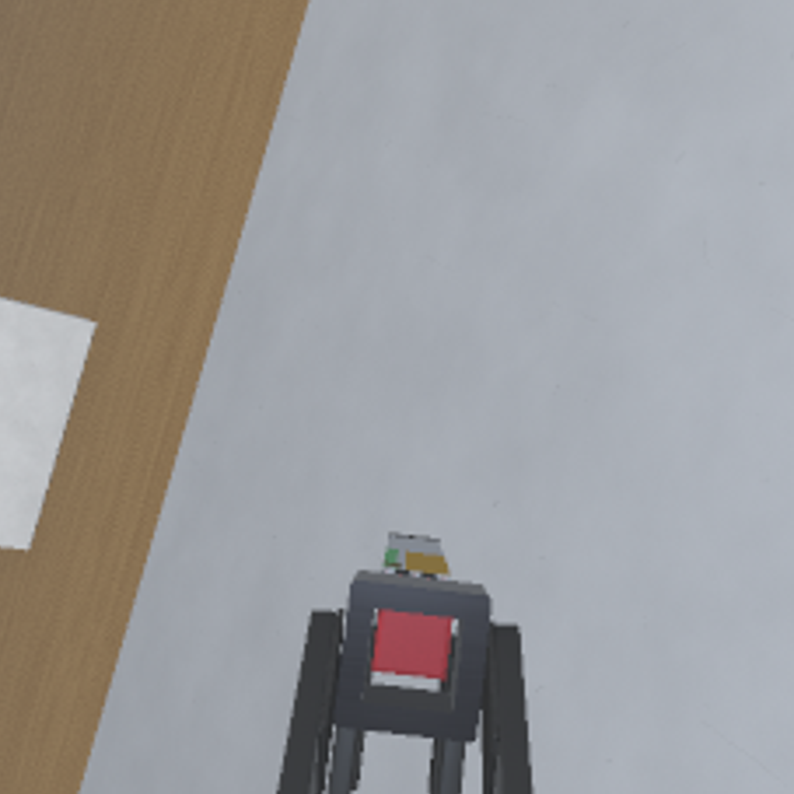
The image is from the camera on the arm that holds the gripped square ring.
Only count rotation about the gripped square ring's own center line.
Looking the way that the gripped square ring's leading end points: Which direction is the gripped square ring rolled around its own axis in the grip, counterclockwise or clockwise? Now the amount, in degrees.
Clockwise, 2°
